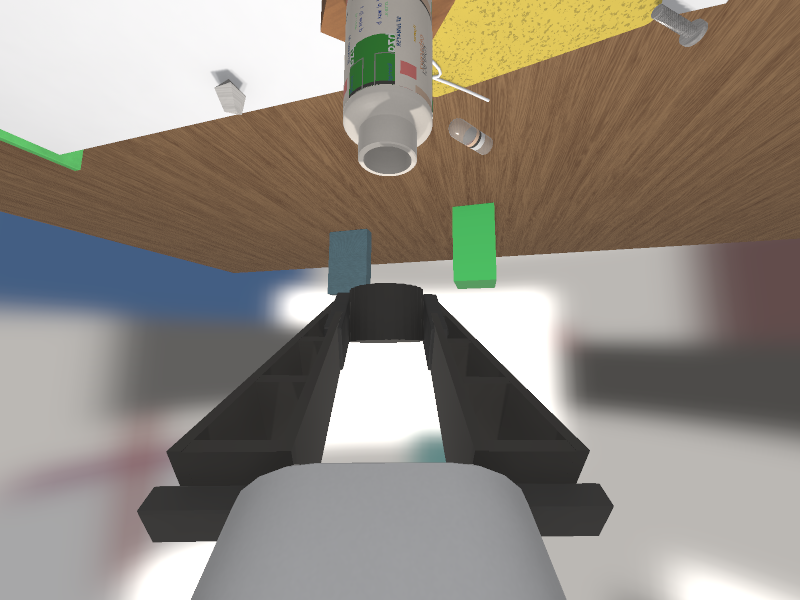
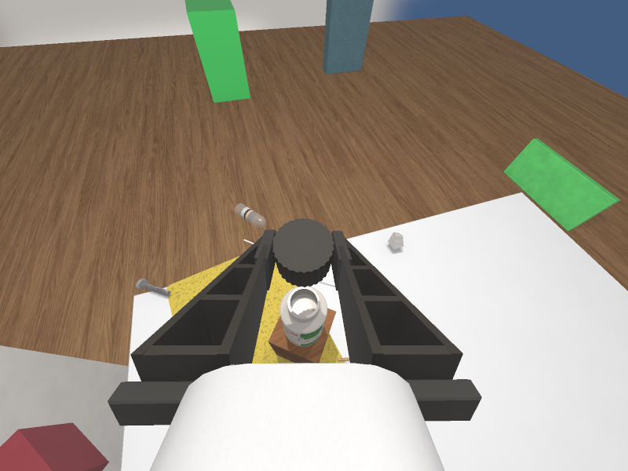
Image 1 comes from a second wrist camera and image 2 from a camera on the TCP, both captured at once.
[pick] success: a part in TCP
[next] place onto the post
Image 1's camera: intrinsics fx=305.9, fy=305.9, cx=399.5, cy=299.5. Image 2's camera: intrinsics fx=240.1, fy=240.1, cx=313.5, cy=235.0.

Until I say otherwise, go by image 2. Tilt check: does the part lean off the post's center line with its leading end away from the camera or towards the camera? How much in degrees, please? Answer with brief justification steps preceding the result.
If it were straight, the part would be seen about 27° from end-on
It's seen about 24° from end-on
Its back end leans 27 - 24 = 3° towards the camera, so its leading end points away from the camera
=> 3° away
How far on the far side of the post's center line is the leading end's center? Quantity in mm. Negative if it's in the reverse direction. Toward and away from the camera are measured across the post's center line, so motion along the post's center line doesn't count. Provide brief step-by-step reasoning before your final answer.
Image 2: leading end at (303, 261), post at (303, 301)
Image 1: leading end at (386, 291), post at (387, 161)
Let g be the gap along the axis, d the offset away from image 2's camera, and s the offset to the right in image 2
s ≈ -0.3 mm
In image 2 it looks 26.6 mm out along the axis: 0.31 g + 0.95 d = 26.6
In image 1 it looks 59.3 mm out along the axis: 0.85 g + 0.52 d = 59.3
Solving: g = 65.8 mm, d = 6.5 mm
=> 6.5
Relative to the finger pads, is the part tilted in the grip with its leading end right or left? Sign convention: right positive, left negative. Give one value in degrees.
1
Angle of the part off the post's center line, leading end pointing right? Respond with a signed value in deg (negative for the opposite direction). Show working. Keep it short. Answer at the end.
Leading end at (303, 261)
20 mm back along its center line: (303, 247)
If it were straight, that would be at (303, 246)
The difference has a component of 0.6 px left
At about 1.64 px/mm, that's 0.6 / 1.64 = 0.4 mm
Its back end leans asin(0.4 / 20) = 1° that way, so its leading end points right
=> 1
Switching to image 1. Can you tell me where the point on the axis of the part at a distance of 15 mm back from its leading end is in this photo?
(386, 320)
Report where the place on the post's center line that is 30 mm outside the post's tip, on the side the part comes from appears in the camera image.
(386, 218)
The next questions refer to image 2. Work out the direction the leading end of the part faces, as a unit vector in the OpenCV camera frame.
[-0.02, 0.51, 0.86]
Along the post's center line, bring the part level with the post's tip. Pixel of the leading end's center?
(303, 294)
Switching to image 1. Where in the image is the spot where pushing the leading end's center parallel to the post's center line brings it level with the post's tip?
(388, 168)
